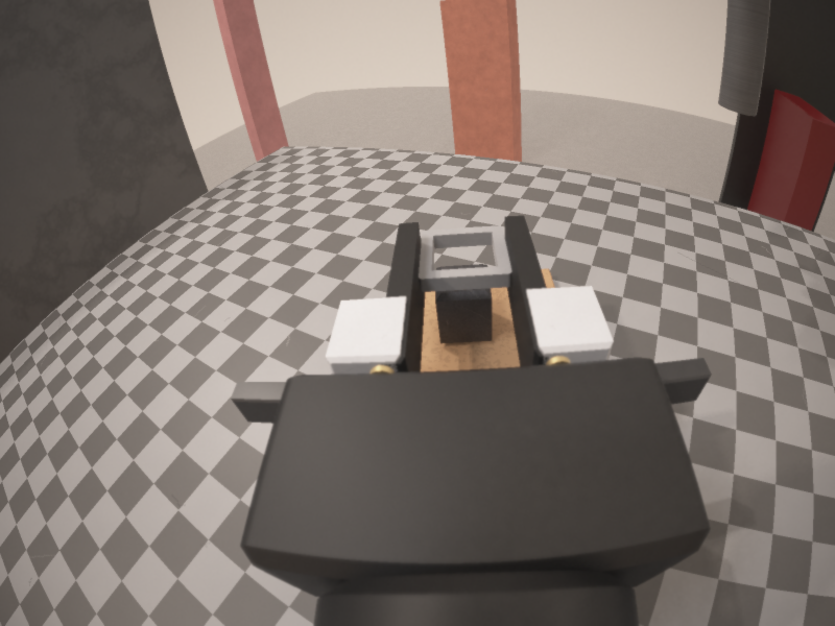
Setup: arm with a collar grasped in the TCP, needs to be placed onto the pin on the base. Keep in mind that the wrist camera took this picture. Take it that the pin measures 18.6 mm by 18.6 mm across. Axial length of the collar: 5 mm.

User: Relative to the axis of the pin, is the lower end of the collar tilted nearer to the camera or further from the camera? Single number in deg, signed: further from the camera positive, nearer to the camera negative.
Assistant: 0
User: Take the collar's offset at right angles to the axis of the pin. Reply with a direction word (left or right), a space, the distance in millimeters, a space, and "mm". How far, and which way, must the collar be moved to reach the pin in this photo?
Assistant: left 1 mm
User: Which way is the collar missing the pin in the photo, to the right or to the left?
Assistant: It's missing it to the right.
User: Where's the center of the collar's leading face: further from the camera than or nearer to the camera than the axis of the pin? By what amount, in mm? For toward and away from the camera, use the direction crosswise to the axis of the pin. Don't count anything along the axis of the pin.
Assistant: nearer, 5 mm
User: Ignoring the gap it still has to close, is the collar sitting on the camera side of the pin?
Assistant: Yes
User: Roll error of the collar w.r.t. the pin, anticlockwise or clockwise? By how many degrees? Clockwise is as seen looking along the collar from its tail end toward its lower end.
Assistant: 0°
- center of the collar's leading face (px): (464, 263)
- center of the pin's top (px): (462, 277)
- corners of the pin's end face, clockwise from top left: (441, 266), (482, 264), (485, 290), (440, 292)
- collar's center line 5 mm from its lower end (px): (463, 250)
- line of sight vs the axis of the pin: 52°
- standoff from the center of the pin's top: 10 mm
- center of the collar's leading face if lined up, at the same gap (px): (460, 254)
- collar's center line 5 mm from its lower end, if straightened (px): (463, 250)
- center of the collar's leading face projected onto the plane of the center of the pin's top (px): (465, 287)
